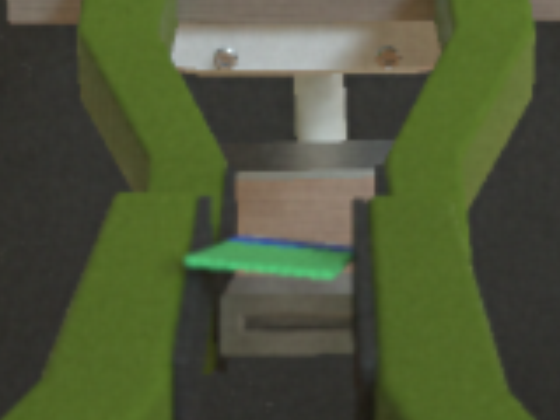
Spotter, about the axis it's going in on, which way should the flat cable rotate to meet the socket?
Counterclockwise
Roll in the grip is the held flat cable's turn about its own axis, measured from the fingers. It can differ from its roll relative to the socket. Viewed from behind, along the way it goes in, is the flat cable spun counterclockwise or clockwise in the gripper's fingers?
clockwise
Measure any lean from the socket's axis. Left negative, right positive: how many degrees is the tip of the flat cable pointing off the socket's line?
7°
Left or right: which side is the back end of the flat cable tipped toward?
Left
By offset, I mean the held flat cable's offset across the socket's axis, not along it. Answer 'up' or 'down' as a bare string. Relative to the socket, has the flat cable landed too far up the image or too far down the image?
up
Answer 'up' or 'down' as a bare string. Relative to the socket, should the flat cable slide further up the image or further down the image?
down
